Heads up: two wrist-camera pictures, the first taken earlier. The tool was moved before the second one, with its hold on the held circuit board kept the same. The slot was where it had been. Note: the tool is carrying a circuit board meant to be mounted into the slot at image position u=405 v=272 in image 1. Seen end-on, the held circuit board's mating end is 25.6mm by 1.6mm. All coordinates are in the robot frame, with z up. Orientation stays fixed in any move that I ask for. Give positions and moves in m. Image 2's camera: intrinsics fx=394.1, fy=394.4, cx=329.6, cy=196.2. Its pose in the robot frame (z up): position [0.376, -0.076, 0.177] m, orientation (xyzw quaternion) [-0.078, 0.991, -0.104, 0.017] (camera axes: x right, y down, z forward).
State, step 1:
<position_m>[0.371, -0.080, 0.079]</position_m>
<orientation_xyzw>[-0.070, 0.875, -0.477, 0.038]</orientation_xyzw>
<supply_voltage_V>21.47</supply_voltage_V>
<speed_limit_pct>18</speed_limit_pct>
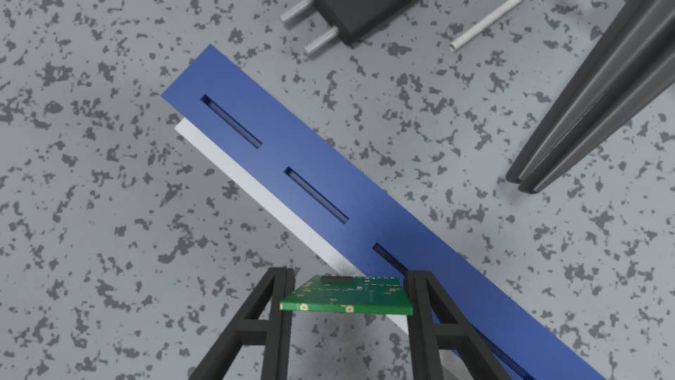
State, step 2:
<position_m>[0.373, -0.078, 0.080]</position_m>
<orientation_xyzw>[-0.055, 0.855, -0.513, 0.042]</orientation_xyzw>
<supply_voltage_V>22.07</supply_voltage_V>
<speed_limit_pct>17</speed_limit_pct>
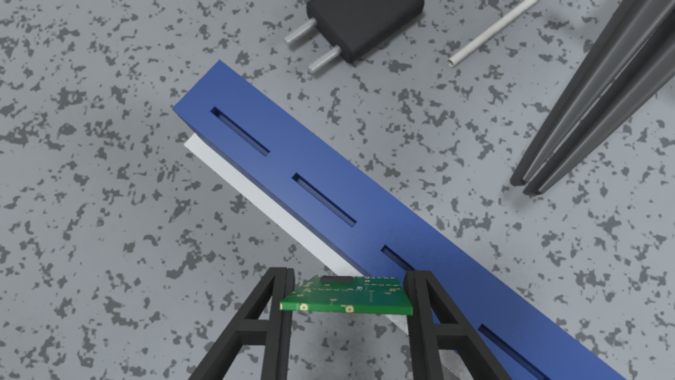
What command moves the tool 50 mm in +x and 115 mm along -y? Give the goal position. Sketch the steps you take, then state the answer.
Now at [0.373, -0.078, 0.080]
Move by [0.050, -0.115, 0.000]
x: 0.373 + 0.050 = 0.423
y: -0.078 - 0.115 = -0.193
z: 0.080 + 0.000 = 0.080
Answer: [0.423, -0.193, 0.080]

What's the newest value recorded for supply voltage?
22.07 V
